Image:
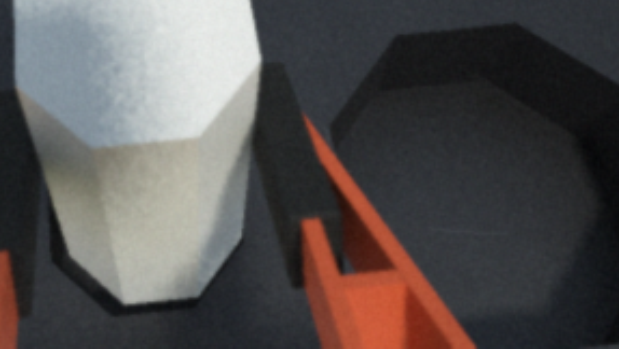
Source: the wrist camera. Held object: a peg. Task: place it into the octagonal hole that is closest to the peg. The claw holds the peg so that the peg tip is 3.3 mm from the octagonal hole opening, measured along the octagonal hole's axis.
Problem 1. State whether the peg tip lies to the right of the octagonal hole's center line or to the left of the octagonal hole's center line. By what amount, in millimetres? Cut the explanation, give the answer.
right, 1.6 mm
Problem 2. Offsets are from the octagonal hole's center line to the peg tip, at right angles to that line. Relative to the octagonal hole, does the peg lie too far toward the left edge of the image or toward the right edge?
It lies too far toward the right edge.
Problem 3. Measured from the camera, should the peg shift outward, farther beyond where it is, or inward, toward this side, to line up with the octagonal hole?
Outward
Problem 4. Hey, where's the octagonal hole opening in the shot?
(143, 210)
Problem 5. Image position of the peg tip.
(152, 211)
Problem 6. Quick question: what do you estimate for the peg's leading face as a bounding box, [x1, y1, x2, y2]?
[67, 128, 239, 303]
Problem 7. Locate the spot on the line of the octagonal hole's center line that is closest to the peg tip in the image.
(142, 204)
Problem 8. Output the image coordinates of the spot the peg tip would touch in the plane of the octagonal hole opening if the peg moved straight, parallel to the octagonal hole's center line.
(152, 216)
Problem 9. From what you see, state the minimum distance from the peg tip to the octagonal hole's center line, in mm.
2.1 mm
